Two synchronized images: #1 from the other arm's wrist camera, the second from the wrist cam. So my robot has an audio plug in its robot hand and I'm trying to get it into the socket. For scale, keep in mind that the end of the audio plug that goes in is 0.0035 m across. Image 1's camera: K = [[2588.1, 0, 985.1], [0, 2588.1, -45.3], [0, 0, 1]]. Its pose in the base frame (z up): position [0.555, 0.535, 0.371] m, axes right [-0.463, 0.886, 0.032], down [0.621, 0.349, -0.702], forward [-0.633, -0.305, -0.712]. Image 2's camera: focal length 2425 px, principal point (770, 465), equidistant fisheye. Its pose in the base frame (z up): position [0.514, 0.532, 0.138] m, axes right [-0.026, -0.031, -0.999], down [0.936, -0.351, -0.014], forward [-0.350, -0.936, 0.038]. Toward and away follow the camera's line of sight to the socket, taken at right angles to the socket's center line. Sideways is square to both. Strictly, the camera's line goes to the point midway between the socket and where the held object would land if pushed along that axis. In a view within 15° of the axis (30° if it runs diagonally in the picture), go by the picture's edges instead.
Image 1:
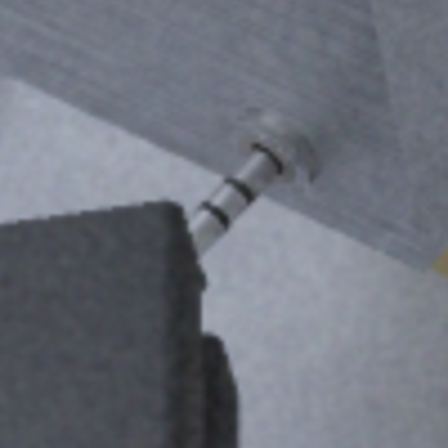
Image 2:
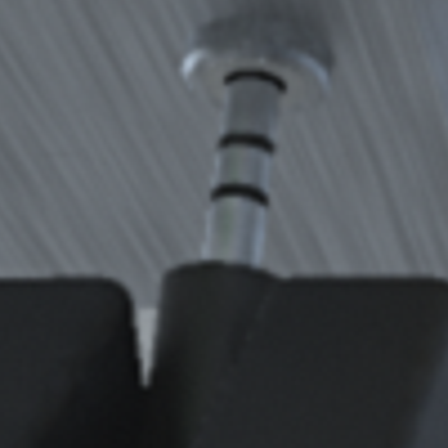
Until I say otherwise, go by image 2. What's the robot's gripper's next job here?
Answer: It's lined up and straight, so guide it straight in.
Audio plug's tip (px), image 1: (267, 160)
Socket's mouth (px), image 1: (267, 159)
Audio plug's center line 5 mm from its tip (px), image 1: (234, 195)
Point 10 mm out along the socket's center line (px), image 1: (199, 229)
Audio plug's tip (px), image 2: (254, 85)
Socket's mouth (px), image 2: (255, 84)
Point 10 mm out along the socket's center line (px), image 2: (236, 228)
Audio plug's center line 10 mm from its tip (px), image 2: (235, 229)
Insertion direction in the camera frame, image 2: [0.03, -0.94, 0.35]
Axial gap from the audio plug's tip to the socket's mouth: 0.2 mm
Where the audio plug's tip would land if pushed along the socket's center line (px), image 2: (255, 83)
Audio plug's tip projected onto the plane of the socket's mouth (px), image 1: (268, 159)
